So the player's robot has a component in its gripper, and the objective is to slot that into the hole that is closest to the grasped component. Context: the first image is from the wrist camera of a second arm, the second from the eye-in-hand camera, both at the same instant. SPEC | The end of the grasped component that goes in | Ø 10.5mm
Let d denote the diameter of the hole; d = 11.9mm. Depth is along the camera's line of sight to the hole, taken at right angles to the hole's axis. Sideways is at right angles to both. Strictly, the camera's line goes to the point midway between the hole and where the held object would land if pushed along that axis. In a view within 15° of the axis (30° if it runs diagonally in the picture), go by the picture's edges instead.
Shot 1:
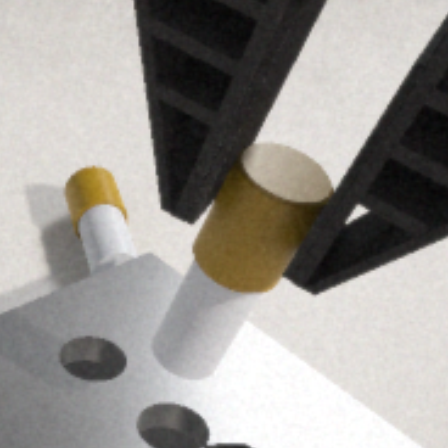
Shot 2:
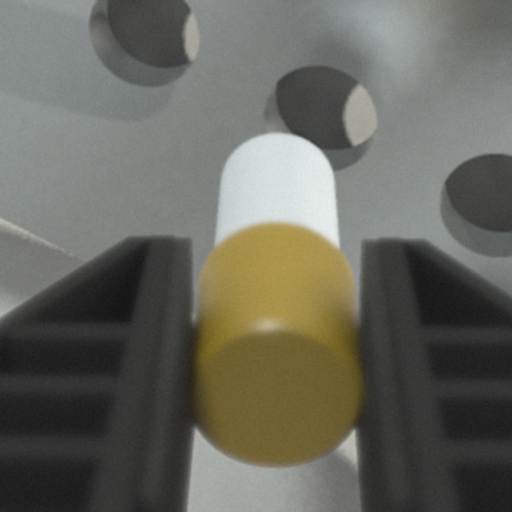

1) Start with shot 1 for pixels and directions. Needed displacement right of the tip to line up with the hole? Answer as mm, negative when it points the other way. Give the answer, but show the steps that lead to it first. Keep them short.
Tip at (184, 353), hole at (173, 428)
Gap along the axis ≈ 15.9 mm
Pushed straight in, it lands at (166, 426)
Its miss has a component of 6.8 px left
Scale that way ≈ 6.27 px/mm
Offset = 6.8 / 6.27 = 1.1 mm
Final answer: 1.1
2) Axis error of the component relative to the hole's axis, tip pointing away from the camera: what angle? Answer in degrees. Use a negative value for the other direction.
4
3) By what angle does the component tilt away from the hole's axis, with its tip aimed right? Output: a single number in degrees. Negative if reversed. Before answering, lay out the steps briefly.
Tip at (184, 353)
30 mm back along its center line: (271, 198)
If it were straight, that would be at (227, 178)
The difference has a component of 47.3 px right
At about 8.03 px/mm, that's 47.3 / 8.03 = 5.9 mm
Its rear end leans asin(5.9 / 30) = 11° that way, so its tip points left
Final answer: -11
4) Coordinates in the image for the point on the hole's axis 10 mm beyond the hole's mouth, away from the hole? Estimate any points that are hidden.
(184, 383)
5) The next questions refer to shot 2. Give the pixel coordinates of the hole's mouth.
(319, 119)
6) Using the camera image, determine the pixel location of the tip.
(277, 185)
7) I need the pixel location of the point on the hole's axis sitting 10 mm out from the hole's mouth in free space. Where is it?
(301, 158)
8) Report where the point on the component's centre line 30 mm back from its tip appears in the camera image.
(275, 365)
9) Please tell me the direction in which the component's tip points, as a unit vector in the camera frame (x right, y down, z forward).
[0.00, -0.41, 0.91]
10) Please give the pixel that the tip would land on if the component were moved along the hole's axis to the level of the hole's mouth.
(309, 120)
